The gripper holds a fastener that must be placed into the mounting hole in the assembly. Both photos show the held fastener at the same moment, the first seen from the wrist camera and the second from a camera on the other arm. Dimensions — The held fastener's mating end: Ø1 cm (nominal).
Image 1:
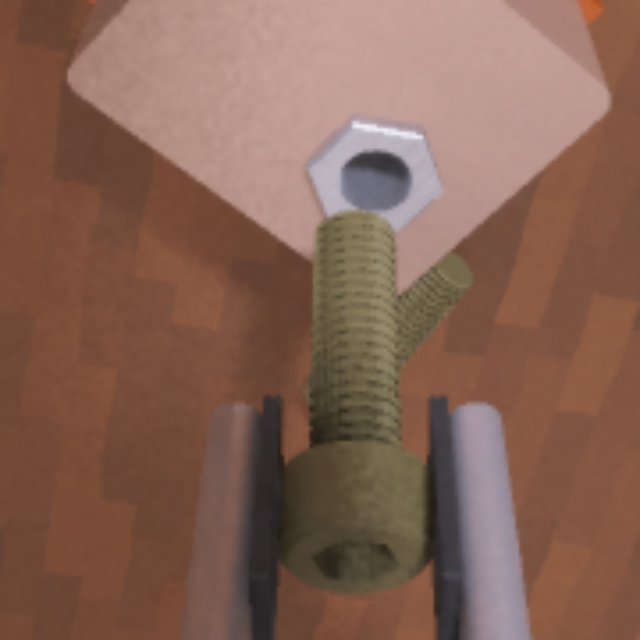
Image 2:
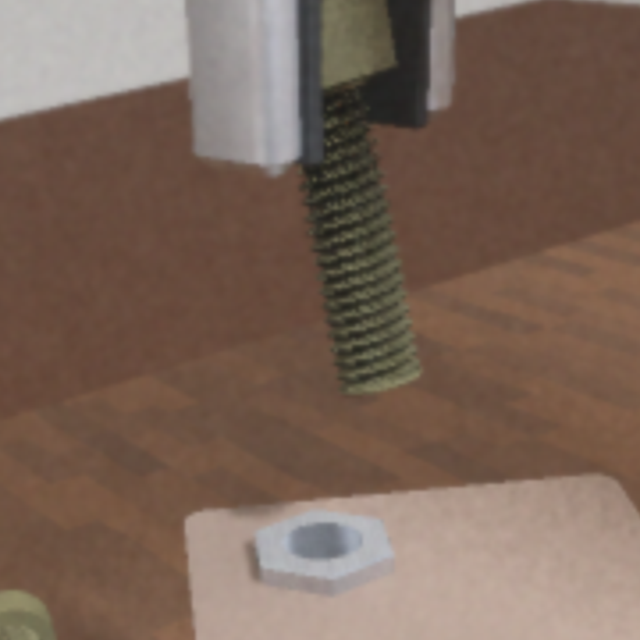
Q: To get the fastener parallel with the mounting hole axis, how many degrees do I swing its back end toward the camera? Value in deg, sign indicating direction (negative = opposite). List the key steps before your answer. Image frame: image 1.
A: If it were straight, the fastener would be seen about 37° from end-on
It's seen about 51° from end-on
Its back end leans 51 - 37 = 14° away from the camera, so its tip points toward the camera
Answer: 14
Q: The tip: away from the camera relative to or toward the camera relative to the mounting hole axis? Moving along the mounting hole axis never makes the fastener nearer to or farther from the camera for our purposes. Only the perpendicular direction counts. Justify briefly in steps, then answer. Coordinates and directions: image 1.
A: Image 1: tip at (354, 234), mounting hole at (375, 181)
Image 2: tip at (380, 383), mounting hole at (322, 540)
Let g be the gap along the axis, d the offset away from image 1's camera, and s the offset to the right in image 1
s ≈ -2.7 mm
In image 1 it looks 6.3 mm out along the axis: 0.56 g + 0.83 d + 0.01 s = 6.3
In image 2 it looks 17.6 mm out along the axis: 0.89 g + 0.3 d - 0.34 s = 17.6
Solving: g = 20.9 mm, d = -6.5 mm
Answer: toward
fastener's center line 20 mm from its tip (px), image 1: (355, 379)
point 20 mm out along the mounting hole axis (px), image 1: (377, 273)
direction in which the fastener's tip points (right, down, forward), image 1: [0.00, -0.64, 0.77]
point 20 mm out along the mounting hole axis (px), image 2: (320, 387)
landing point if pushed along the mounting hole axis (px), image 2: (378, 547)
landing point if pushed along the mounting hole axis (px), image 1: (354, 140)
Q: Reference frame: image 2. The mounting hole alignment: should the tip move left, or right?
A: left
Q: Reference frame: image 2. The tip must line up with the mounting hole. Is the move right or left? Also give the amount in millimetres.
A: 6.9 mm left
